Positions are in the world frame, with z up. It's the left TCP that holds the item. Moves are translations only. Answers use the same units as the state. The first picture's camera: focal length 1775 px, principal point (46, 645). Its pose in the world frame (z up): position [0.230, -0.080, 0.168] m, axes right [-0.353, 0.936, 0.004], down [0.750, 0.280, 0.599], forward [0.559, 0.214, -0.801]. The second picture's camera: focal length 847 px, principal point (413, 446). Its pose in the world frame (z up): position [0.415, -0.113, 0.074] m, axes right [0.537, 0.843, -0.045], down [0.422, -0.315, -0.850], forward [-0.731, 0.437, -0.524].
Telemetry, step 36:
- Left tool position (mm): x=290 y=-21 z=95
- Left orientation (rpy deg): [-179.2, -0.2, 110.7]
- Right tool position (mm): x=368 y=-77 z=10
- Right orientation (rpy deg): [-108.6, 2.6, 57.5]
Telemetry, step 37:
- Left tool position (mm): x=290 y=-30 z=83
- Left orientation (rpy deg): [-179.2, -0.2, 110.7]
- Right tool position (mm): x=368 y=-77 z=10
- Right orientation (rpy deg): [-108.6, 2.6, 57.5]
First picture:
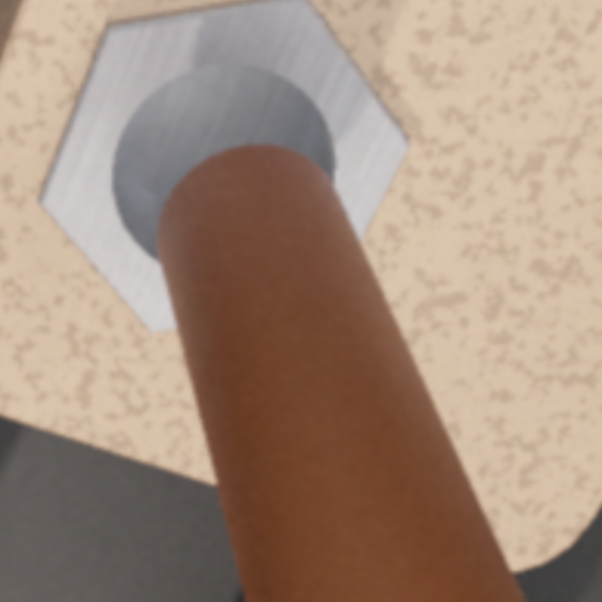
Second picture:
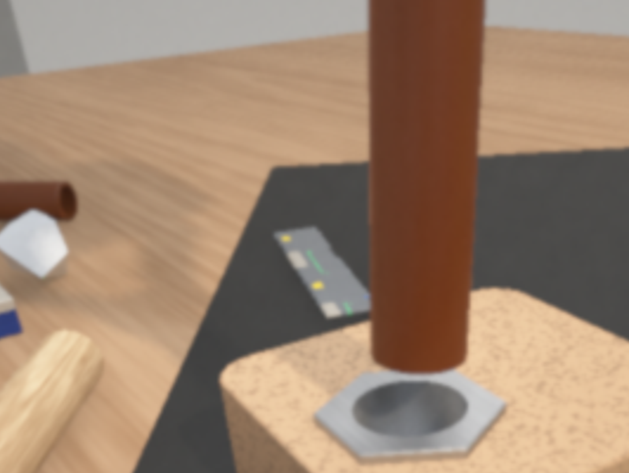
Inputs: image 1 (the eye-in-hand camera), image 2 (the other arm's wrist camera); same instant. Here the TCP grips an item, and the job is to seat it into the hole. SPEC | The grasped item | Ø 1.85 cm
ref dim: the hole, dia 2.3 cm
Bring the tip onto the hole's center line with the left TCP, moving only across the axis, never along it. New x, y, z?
x=289 y=-32 z=83
